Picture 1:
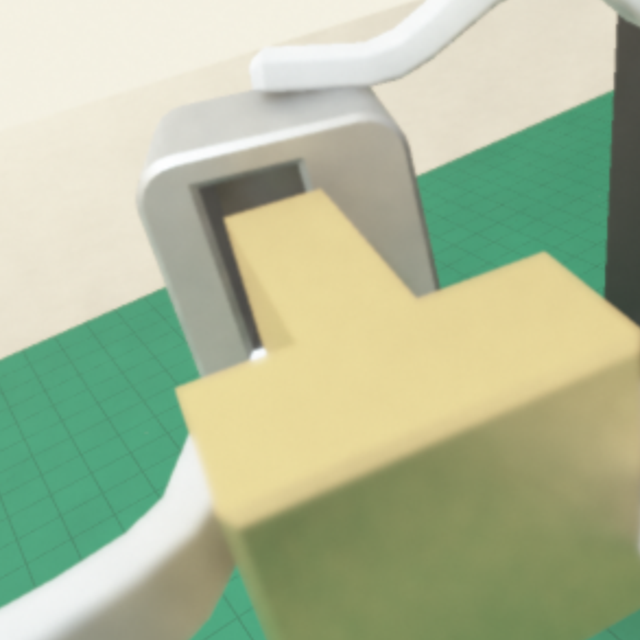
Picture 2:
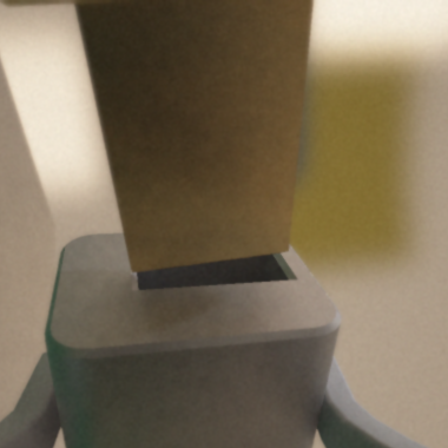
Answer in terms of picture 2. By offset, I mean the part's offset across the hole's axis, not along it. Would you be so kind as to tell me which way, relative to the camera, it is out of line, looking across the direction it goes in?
Toward the camera

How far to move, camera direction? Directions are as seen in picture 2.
2 mm away from the camera.

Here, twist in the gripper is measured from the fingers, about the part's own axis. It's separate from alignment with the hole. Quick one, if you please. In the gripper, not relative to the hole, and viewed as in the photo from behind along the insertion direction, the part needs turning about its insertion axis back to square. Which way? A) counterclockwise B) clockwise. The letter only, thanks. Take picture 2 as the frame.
B

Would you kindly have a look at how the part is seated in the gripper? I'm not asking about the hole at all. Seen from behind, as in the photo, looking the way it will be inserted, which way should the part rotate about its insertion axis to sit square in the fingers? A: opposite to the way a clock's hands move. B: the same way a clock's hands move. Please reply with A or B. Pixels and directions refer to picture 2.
B

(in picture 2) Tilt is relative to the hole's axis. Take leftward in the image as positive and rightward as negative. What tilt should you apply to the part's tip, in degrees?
4°

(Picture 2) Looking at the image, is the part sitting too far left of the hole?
Yes

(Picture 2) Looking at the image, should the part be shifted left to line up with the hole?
No

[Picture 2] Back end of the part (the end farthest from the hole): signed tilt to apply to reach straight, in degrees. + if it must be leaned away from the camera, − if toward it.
12°

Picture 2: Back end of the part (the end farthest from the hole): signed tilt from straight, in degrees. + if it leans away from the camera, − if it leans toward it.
-12°
